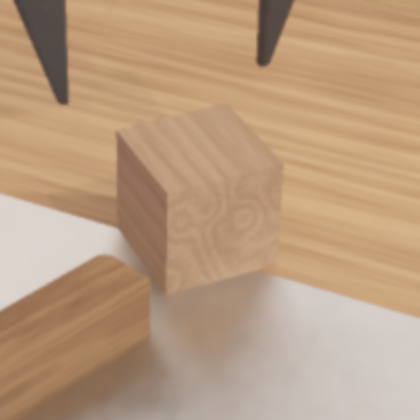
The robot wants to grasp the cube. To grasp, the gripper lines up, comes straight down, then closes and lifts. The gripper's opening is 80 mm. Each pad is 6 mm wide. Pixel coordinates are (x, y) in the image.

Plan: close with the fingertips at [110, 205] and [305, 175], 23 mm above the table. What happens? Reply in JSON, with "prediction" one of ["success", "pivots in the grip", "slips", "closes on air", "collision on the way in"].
{"prediction": "success"}
